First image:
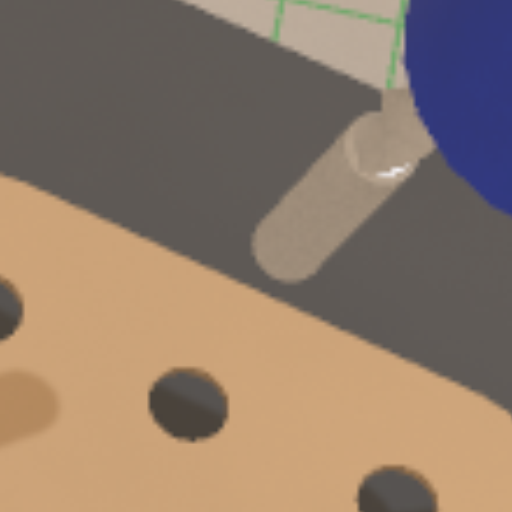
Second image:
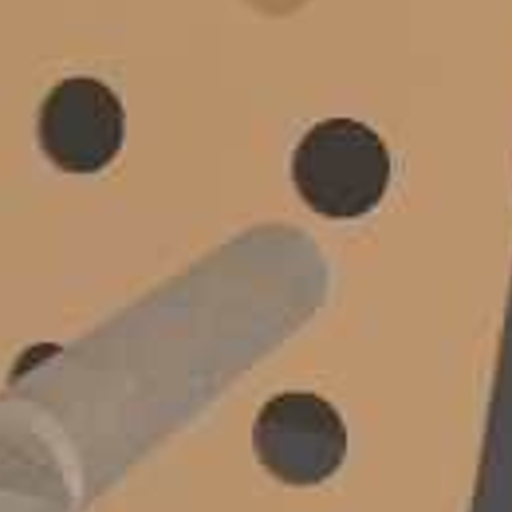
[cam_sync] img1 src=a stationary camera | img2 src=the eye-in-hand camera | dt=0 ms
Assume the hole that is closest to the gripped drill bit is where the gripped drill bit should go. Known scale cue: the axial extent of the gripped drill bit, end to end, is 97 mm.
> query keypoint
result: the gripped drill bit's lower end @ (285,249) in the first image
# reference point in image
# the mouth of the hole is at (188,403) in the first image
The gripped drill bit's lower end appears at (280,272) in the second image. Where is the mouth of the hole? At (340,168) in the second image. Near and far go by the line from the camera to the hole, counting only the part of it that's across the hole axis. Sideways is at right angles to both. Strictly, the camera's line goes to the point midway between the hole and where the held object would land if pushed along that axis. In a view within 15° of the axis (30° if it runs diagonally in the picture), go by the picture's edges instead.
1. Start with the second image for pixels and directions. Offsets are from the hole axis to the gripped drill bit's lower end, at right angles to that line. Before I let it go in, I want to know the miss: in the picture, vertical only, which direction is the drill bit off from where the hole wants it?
Down
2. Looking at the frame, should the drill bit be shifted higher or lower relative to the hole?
Higher
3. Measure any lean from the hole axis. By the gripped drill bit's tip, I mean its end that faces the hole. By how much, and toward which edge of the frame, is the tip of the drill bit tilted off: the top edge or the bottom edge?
7° toward the top edge
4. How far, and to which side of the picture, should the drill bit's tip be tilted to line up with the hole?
7° to the left
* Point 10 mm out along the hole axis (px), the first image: (201,373)
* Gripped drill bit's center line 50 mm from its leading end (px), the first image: (400,128)
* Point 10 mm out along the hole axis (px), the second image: (316,178)
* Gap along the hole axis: 41 mm
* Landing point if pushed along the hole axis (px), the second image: (384,212)
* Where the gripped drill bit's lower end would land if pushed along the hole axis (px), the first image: (230,382)
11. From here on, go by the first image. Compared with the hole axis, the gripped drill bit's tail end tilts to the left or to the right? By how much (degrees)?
Right, 8°
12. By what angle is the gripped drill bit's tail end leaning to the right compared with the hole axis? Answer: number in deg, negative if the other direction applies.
+8
